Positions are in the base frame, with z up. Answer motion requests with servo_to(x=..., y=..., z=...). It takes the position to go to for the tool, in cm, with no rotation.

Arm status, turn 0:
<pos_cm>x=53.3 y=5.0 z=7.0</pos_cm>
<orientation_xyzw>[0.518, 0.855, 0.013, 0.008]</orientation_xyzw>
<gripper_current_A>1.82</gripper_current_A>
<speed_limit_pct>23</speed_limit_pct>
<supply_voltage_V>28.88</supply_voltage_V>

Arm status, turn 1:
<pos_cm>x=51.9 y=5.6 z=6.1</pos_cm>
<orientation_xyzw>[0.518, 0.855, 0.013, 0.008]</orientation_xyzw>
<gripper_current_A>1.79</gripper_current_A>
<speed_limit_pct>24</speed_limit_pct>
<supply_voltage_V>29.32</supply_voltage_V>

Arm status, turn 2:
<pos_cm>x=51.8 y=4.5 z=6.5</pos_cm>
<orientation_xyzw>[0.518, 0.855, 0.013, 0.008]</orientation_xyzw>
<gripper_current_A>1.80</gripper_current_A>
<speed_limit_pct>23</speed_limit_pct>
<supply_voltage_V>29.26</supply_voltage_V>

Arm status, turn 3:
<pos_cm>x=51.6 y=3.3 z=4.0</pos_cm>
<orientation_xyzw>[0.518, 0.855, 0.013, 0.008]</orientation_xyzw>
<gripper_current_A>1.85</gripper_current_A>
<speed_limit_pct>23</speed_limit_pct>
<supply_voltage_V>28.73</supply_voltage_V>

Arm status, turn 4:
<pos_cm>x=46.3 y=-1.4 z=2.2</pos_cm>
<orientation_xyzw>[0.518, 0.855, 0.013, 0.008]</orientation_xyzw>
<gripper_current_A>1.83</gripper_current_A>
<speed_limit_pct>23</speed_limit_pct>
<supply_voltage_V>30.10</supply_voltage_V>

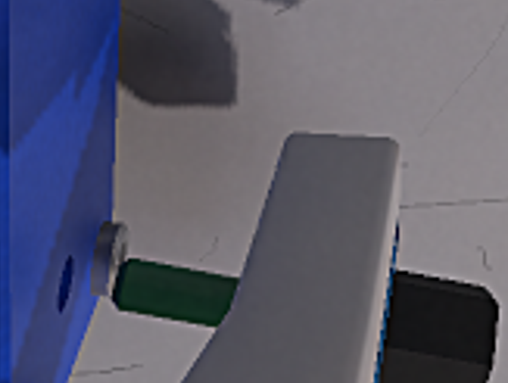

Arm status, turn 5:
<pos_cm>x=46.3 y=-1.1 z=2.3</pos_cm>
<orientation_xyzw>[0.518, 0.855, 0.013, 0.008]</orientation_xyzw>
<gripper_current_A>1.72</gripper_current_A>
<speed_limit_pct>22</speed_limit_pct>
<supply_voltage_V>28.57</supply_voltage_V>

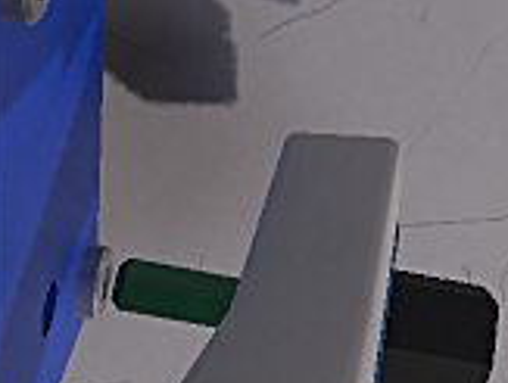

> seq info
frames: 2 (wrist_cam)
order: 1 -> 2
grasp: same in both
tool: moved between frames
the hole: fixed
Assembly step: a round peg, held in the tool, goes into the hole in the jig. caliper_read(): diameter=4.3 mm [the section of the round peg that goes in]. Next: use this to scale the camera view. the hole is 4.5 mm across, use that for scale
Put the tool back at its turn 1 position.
servo_to(x=51.9, y=5.6, z=6.1)
